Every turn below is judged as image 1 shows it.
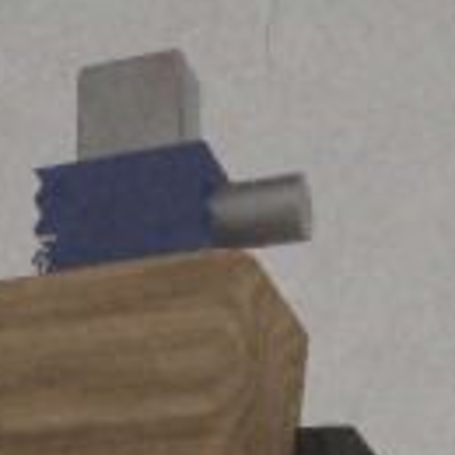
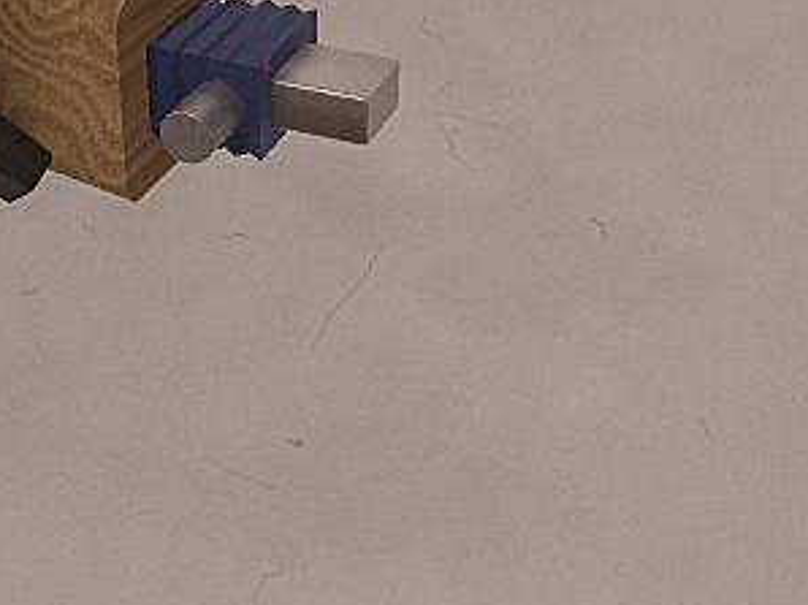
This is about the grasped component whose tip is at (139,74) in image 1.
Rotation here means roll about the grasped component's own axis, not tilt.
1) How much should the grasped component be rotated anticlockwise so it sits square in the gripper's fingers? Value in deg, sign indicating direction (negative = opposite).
-19.8
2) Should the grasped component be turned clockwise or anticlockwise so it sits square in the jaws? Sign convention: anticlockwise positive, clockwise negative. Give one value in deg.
-19.8
